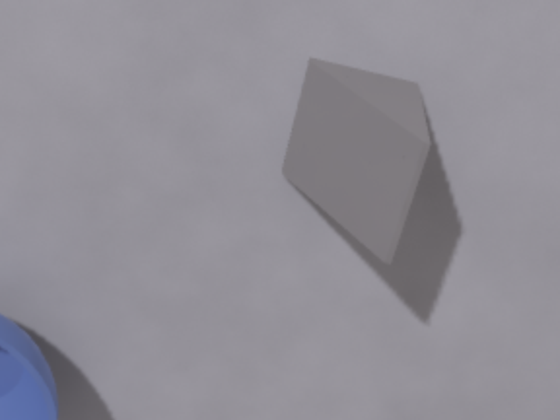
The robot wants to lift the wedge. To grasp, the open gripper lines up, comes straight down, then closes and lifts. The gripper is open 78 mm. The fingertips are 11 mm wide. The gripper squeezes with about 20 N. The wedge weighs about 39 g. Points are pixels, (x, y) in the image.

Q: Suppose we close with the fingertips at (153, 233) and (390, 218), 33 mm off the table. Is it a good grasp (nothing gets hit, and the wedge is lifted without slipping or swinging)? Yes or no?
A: No
